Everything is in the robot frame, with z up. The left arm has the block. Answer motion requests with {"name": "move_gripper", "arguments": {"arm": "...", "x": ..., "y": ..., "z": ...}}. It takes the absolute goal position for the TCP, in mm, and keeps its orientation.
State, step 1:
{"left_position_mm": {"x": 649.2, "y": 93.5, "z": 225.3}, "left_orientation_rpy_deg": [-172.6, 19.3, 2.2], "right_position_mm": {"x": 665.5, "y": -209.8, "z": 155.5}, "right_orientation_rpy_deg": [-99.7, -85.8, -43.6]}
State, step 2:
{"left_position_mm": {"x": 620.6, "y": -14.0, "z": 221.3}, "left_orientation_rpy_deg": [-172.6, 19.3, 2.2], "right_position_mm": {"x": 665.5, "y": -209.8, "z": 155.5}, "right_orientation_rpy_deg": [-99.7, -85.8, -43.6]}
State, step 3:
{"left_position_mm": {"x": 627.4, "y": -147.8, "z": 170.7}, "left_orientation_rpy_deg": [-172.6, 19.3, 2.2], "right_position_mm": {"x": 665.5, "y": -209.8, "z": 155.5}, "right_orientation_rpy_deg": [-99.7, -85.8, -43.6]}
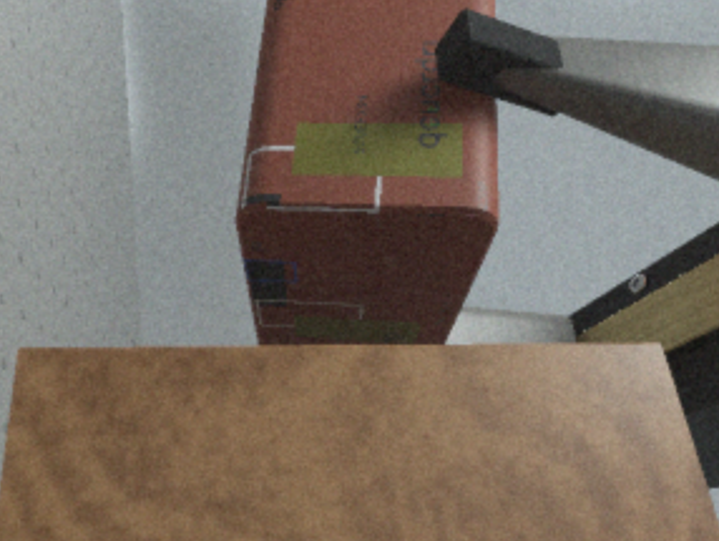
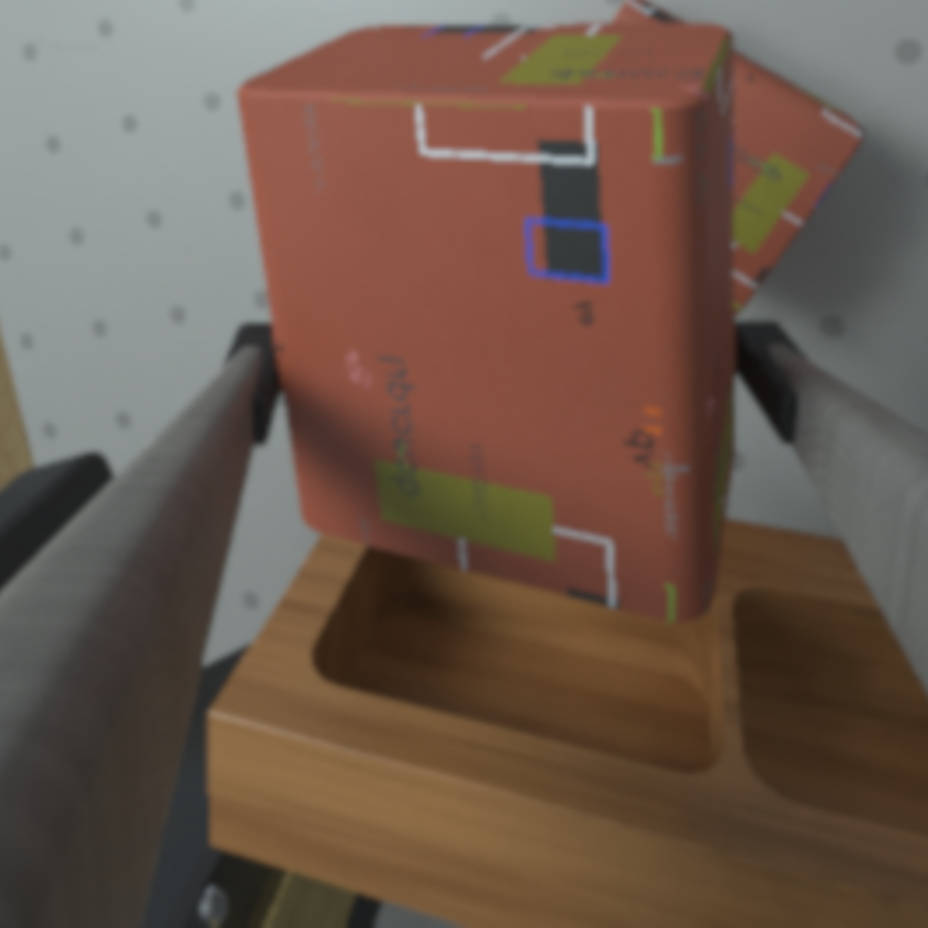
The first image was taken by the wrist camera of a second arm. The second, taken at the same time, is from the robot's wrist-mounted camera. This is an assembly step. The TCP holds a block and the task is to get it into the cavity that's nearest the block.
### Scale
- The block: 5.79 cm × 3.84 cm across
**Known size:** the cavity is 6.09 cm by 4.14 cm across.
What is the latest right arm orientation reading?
[-99.7, -85.8, -43.6]

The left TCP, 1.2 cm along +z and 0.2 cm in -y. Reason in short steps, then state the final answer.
Now at {"x": 627.4, "y": -147.8, "z": 170.7}
Move by {"x": 0.0, "y": -2.0, "z": 12.0}
x: 627.4 + 0.0 = 627.4
y: -147.8 - 2.0 = -149.8
z: 170.7 + 12.0 = 182.7
Answer: {"name": "move_gripper", "arguments": {"arm": "left", "x": 627.4, "y": -149.8, "z": 182.7}}

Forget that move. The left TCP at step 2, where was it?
{"x": 620.6, "y": -14.0, "z": 221.3}
